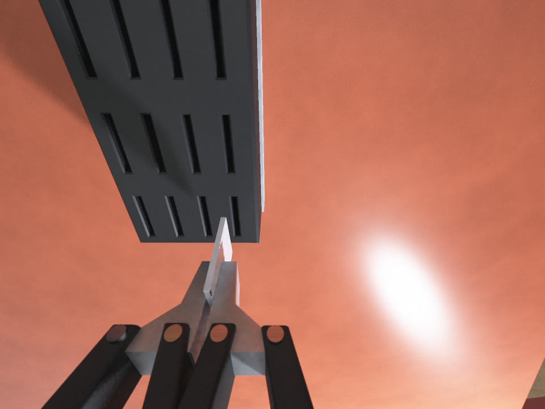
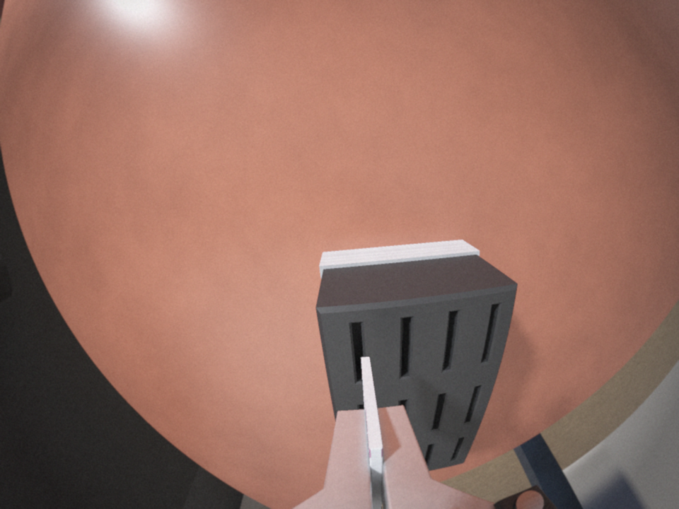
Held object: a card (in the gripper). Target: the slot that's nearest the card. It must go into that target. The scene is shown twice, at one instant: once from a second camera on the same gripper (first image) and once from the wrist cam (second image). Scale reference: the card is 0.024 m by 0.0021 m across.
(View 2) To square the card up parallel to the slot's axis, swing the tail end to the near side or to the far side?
Far side
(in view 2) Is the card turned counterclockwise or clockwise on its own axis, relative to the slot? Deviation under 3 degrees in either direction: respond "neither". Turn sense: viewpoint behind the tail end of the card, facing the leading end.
neither
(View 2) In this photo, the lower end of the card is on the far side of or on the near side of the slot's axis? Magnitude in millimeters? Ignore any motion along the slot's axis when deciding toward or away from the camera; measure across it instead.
Far side, 2 mm
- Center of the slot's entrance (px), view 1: [235, 217]
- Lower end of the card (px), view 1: [227, 235]
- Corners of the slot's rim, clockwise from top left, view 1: [230, 197], [236, 197], [240, 236], [234, 236]
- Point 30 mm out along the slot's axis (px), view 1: [225, 262]
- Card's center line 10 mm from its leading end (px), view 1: [223, 254]
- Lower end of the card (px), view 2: [367, 392]
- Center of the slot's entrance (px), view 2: [358, 355]
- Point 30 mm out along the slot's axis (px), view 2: [364, 431]
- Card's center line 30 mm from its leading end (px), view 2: [376, 478]
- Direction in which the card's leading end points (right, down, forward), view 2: [0.03, -0.12, 0.99]
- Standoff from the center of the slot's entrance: 15 mm
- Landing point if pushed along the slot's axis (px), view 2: [364, 359]
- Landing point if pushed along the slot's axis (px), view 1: [232, 215]
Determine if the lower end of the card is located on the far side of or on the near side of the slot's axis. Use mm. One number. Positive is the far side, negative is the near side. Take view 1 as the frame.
-1
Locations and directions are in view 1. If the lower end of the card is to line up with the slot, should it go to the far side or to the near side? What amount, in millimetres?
Far side, 1 mm
